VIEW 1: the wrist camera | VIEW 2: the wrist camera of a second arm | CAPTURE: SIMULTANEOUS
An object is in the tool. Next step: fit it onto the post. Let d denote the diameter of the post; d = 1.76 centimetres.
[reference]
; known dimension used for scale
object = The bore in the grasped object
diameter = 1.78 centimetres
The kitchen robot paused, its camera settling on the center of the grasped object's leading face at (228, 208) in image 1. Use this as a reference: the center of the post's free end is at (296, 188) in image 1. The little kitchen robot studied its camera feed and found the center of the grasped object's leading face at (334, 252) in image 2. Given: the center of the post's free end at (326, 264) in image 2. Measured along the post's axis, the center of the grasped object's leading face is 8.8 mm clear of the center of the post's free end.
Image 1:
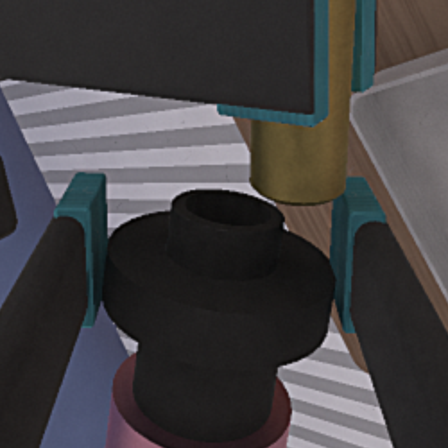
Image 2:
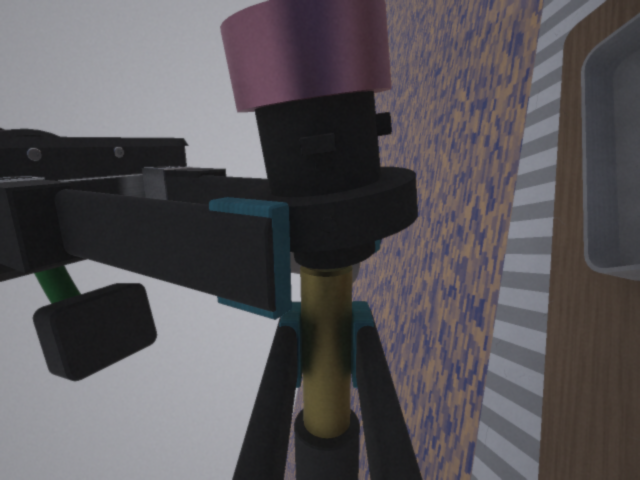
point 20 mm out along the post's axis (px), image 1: (293, 286)
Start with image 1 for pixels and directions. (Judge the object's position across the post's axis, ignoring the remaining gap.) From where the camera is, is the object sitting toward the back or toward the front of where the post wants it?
back
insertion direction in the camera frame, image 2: [0.01, 0.97, 0.26]
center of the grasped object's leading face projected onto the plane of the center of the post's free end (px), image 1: (228, 167)
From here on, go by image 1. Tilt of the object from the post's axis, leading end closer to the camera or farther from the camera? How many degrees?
5° farther
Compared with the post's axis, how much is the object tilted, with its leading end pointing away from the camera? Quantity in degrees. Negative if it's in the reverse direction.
5
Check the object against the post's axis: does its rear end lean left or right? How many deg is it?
7° left
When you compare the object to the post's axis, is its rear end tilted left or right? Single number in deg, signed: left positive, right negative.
7
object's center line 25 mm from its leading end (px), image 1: (212, 322)
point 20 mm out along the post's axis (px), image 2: (326, 204)
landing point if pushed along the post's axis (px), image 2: (334, 281)
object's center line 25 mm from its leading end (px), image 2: (322, 164)
